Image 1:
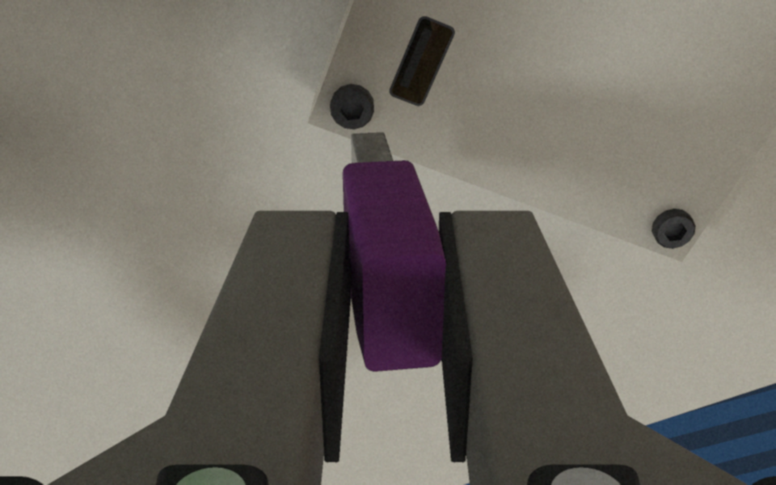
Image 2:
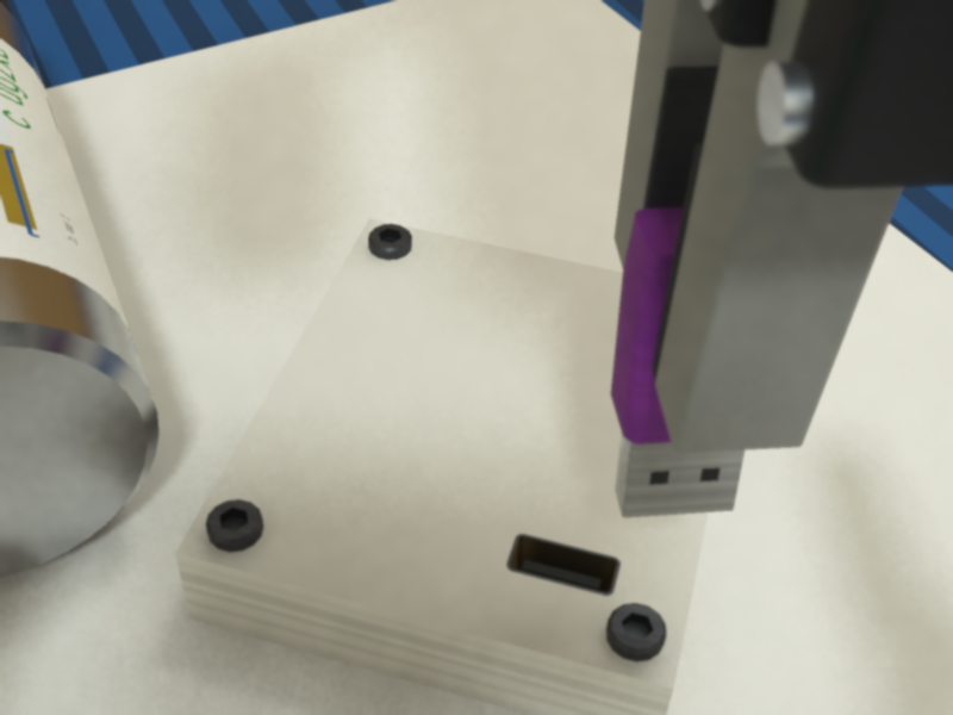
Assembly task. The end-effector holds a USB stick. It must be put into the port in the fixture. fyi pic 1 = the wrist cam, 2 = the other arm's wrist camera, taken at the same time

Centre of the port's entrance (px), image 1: (421, 62)
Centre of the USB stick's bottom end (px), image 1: (368, 173)
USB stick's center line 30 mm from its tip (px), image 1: (398, 294)
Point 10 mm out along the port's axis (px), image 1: (424, 83)
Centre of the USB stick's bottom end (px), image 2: (673, 501)
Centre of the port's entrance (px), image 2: (563, 564)
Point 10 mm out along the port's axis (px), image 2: (571, 513)
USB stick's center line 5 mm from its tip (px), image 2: (678, 466)
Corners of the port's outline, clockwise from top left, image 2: (519, 535), (618, 560), (610, 594), (508, 567)
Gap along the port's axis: 2.12 cm
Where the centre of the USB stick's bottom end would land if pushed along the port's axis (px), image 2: (647, 613)
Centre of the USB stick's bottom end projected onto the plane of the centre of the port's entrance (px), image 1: (371, 117)
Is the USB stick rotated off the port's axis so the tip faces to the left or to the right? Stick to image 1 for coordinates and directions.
Left
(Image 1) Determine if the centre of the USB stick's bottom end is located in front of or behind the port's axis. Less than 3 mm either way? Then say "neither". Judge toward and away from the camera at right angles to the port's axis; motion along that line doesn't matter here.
Behind
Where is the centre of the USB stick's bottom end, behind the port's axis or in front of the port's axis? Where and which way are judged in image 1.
Behind
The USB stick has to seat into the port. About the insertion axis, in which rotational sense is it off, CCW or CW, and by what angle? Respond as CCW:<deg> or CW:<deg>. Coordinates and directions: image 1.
CCW:22
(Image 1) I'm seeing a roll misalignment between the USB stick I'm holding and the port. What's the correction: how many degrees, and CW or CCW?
22° CW
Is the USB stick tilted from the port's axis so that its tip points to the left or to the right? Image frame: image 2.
Right
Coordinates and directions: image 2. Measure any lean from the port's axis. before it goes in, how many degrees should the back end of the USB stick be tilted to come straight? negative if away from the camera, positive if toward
+7°
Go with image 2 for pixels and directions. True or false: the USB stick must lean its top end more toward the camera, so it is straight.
True
